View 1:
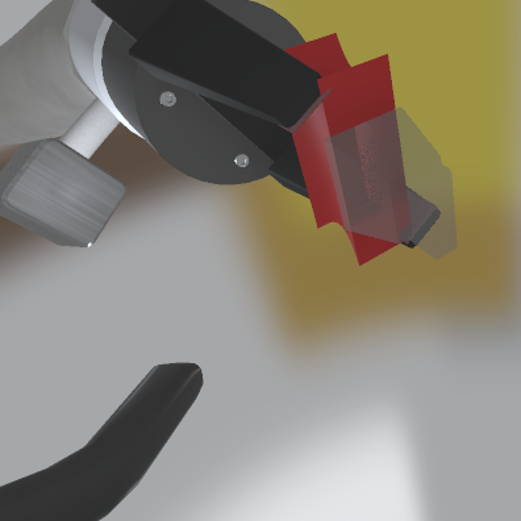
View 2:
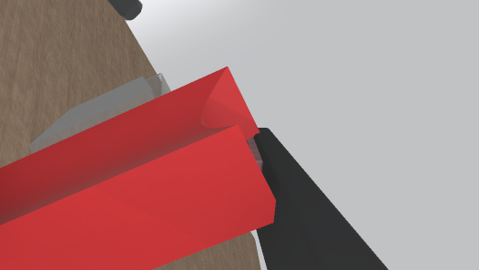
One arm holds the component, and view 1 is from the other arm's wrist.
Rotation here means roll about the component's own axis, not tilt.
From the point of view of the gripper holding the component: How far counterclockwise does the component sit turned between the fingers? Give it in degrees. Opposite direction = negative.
28
